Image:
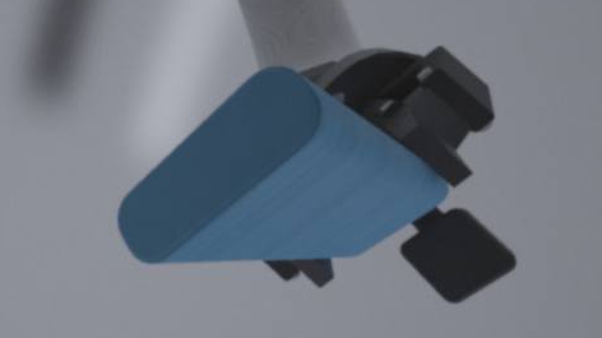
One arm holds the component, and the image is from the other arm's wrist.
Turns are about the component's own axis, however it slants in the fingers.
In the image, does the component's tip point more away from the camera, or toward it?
Toward
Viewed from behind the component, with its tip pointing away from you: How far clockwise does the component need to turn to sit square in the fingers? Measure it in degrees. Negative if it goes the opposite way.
4
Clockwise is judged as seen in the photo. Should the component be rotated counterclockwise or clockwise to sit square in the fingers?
Counterclockwise
